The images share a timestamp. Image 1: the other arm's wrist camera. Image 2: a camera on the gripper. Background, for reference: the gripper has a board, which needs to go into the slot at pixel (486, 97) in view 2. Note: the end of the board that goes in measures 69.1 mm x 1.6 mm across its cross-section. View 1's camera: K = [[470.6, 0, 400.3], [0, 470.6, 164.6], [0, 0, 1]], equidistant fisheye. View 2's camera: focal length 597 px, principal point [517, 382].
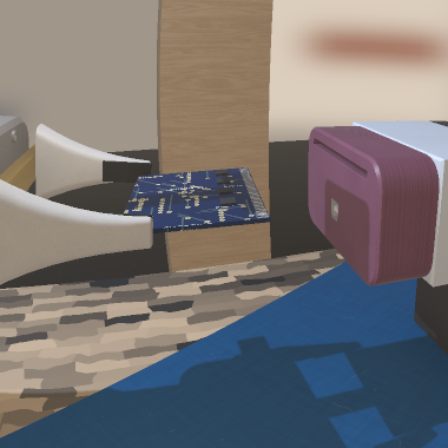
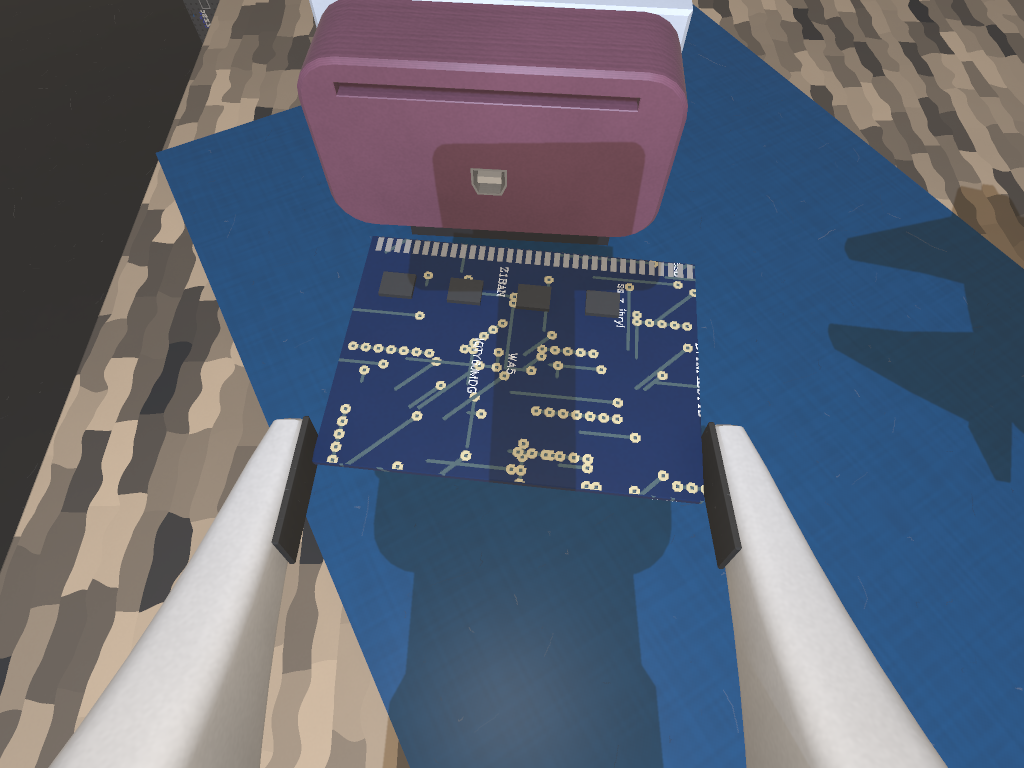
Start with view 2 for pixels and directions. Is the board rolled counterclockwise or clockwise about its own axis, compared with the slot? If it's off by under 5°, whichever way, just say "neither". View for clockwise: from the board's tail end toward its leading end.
neither
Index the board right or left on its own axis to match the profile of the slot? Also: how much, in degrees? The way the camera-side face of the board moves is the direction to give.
0°
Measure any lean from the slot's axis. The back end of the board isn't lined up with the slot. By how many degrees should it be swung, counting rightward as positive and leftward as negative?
+2°
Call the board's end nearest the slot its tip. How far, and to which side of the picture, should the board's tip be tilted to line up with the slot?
2° to the left
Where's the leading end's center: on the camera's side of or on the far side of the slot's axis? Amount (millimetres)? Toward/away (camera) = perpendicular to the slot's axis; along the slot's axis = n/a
far side, 8.5 mm
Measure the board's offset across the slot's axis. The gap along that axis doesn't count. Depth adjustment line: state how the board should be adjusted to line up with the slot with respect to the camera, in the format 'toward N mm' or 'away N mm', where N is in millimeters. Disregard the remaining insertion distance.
toward 8.5 mm
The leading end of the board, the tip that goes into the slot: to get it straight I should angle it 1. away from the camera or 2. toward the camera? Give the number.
1
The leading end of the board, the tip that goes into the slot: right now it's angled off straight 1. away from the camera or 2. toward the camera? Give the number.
2
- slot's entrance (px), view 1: [335, 155]
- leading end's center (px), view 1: [257, 189]
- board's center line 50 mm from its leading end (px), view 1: [133, 200]
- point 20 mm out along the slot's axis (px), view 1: [291, 157]
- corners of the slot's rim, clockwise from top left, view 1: [313, 137], [366, 171], [366, 179], [313, 143]
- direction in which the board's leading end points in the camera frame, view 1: [0.91, -0.08, 0.40]
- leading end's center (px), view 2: [532, 251]
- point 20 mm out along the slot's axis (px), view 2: [478, 156]
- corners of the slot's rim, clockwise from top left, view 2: [332, 82], [640, 98], [637, 111], [336, 95]
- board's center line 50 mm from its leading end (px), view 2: [506, 474]
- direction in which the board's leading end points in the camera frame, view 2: [0.10, -0.89, 0.45]
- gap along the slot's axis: 37.5 mm
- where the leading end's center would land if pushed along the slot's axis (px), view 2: [539, 134]
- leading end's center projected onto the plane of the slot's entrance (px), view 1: [345, 183]
